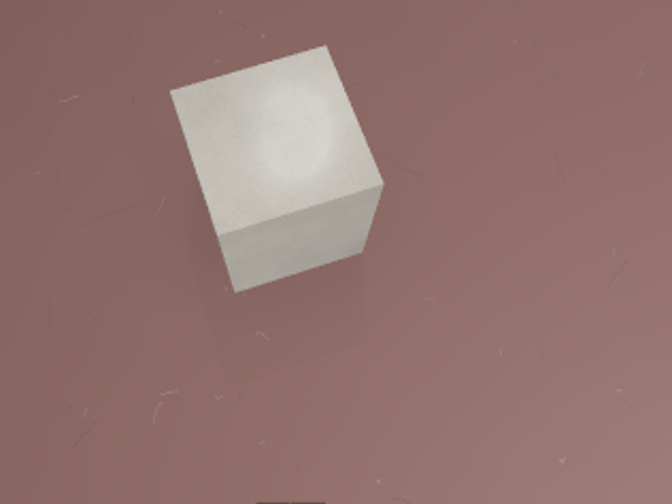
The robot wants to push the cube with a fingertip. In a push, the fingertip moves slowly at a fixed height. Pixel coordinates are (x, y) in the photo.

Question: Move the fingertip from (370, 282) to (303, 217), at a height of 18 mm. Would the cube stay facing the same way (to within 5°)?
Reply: Yes
